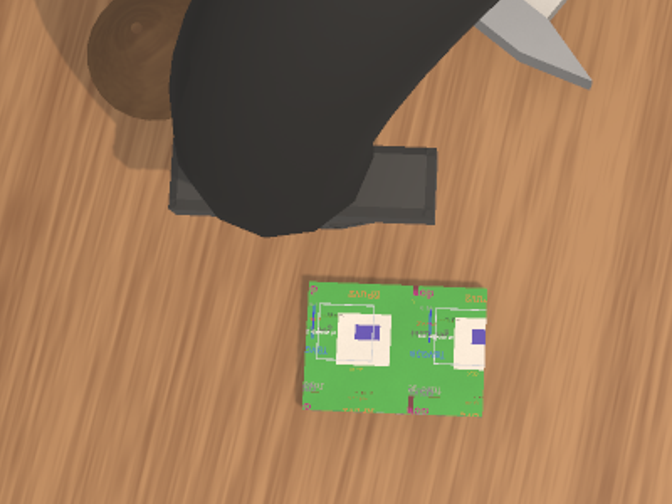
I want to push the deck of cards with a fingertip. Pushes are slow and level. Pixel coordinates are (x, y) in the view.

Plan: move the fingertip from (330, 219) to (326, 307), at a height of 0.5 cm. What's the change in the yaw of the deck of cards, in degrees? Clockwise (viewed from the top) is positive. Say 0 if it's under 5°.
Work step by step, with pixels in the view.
In the view, it goes mostly down.
The center of mass is at (396, 349).
The push's line passes left of the center of mass.
Pushing down, left of the center of mass, turns it counterclockwise.
Answer: -14
